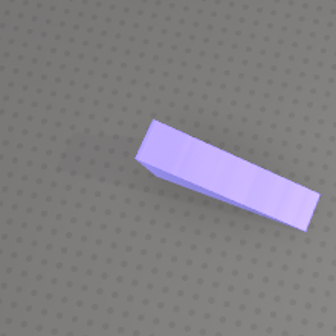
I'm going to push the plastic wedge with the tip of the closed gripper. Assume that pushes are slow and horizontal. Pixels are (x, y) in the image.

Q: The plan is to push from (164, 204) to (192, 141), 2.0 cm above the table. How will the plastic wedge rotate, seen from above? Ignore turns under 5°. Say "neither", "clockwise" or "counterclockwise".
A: clockwise
